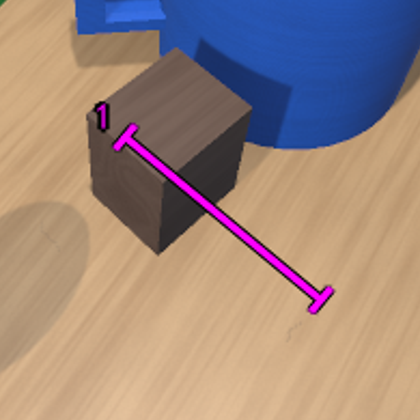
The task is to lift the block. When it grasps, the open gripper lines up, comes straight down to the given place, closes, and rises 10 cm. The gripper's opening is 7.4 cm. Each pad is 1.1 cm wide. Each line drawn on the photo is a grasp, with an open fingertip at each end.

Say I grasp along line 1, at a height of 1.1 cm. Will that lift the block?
Yes.
